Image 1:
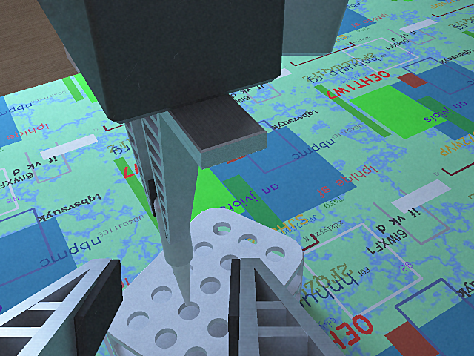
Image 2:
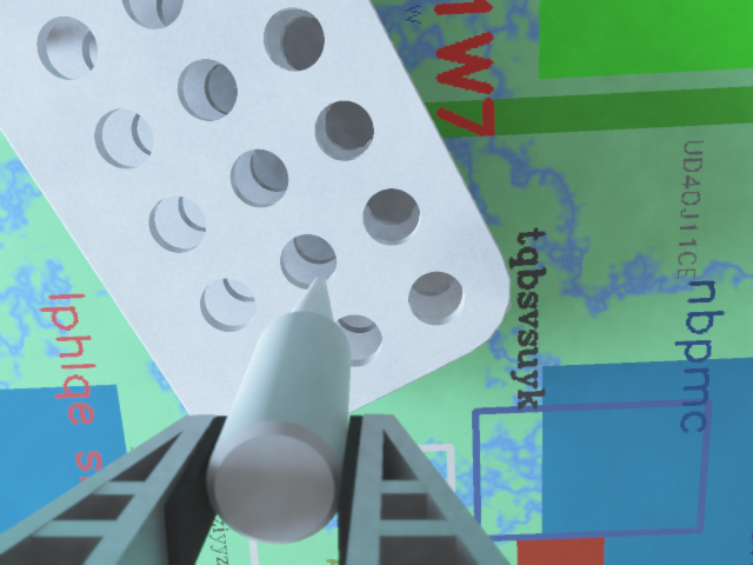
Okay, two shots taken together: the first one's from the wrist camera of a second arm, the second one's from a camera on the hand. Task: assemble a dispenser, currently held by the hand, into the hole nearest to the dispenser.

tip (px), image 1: (187, 304)
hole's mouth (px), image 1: (189, 310)
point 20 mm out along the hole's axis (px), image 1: (185, 289)
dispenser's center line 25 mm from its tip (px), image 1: (182, 277)
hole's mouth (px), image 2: (308, 262)
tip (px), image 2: (320, 280)
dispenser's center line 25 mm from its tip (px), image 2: (312, 318)
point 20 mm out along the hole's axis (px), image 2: (297, 287)
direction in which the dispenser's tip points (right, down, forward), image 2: [-0.02, -0.27, 0.96]
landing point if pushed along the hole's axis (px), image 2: (325, 267)
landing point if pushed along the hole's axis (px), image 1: (189, 316)
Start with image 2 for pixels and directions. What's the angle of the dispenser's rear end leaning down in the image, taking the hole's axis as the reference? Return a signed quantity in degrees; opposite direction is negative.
0
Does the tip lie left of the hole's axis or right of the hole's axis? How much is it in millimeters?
right, 3.5 mm
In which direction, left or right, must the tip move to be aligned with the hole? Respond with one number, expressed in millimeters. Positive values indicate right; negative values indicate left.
-3.5
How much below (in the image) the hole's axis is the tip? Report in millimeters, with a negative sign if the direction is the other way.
1.1
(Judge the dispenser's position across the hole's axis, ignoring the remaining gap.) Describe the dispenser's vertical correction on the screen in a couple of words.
Move it up
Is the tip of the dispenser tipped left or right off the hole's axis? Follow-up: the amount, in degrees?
left, 2°
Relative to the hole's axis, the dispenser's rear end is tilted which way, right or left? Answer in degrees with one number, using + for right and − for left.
2
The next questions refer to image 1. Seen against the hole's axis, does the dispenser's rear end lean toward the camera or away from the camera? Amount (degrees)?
toward, 2°
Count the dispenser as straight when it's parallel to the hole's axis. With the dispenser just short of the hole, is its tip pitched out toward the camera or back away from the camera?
Back away from the camera
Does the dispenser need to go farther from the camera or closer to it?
Farther from the camera, by 3.7 mm.
